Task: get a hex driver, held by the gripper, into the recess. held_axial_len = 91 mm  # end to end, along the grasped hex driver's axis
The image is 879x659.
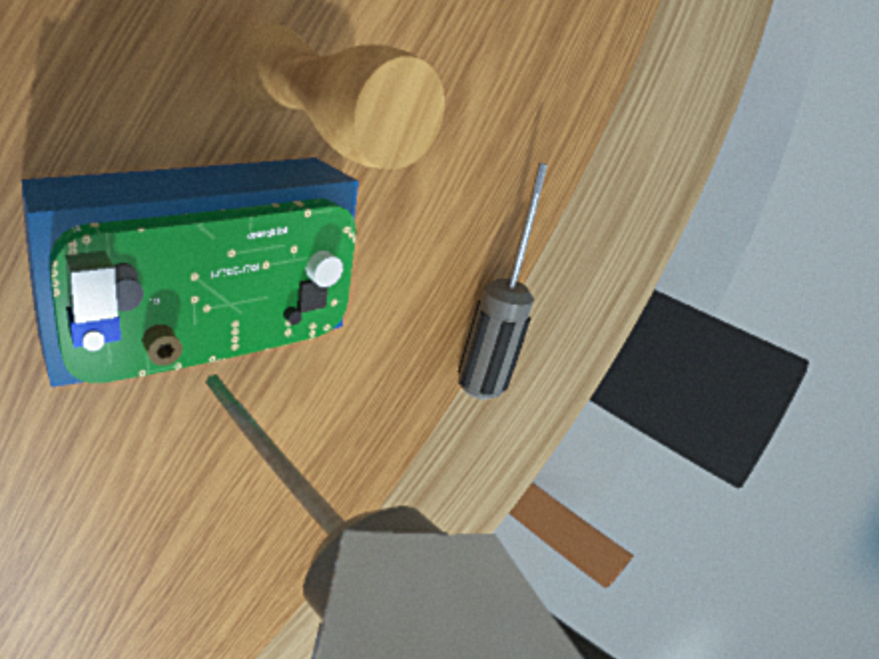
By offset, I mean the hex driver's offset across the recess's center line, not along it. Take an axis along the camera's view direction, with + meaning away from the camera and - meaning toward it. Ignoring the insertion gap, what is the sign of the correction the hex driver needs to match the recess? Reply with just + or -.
-
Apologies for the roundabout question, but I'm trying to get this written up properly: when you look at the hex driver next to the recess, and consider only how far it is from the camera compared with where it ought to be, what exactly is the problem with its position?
It's too far from the camera
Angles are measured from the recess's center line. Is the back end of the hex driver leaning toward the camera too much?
Yes
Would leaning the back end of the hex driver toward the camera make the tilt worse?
Yes
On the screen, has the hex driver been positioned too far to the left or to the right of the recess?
It has been positioned too far to the right.
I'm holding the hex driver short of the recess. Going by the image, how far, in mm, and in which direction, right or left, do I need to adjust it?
5 mm, left
